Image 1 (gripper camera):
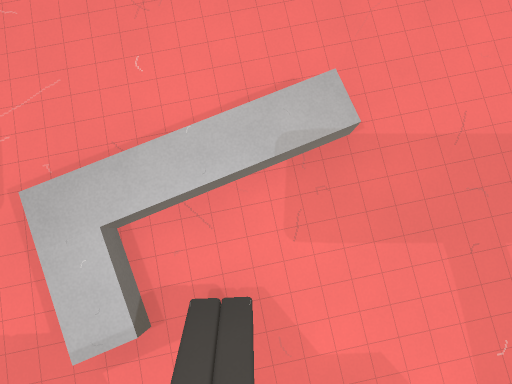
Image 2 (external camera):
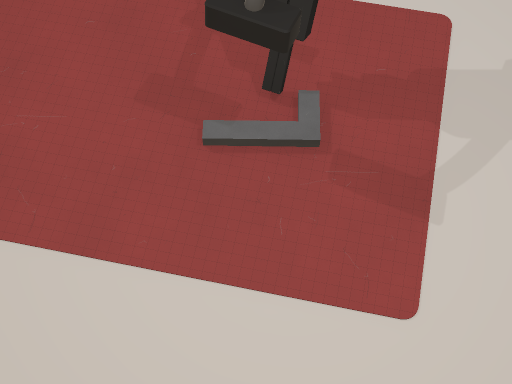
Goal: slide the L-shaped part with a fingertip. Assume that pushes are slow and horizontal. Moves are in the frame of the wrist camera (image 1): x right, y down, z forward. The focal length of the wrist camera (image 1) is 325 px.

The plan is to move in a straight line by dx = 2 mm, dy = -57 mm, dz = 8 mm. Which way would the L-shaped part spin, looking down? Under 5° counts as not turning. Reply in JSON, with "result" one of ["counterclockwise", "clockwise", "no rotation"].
{"result": "counterclockwise"}

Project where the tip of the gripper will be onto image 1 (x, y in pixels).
(230, 115)

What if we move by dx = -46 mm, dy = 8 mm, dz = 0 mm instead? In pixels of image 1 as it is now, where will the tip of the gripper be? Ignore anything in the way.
(60, 337)

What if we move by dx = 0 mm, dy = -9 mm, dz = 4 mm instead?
(223, 277)
